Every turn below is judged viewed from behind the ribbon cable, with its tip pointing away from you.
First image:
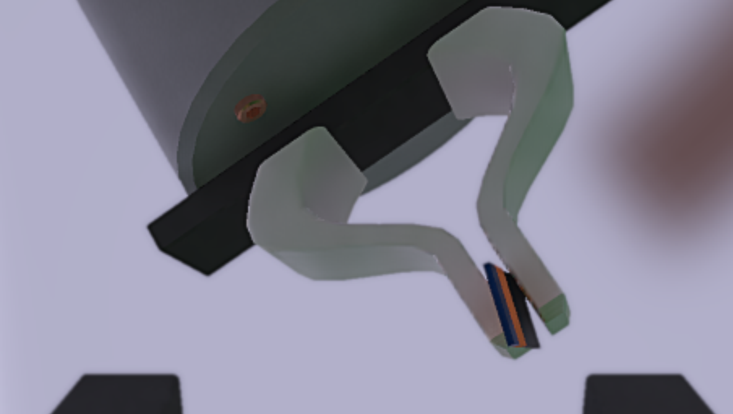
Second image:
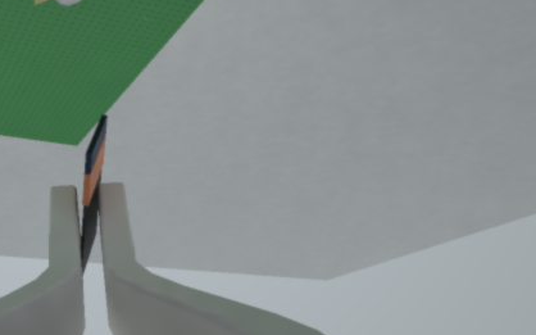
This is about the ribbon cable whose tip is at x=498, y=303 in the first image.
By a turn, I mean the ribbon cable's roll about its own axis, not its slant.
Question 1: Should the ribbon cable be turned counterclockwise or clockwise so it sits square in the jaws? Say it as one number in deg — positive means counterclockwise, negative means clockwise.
-16.3
